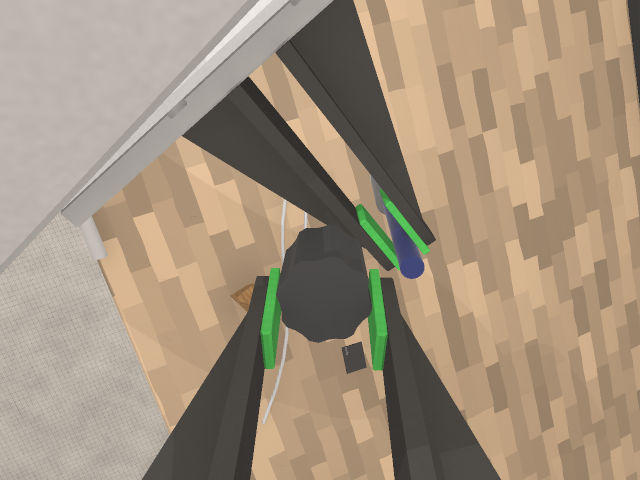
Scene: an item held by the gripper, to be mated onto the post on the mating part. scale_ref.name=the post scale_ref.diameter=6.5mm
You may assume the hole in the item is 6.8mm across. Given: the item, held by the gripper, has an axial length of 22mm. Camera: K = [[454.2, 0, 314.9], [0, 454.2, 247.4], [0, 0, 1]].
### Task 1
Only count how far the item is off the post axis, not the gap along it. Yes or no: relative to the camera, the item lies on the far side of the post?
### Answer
No
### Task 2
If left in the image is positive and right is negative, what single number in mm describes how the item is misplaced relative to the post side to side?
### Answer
+22.5 mm
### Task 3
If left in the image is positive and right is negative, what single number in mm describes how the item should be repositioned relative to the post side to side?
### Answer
-22.5 mm
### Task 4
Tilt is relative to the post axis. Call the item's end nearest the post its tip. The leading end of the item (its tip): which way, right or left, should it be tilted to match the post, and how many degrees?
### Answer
Right, 2.3°
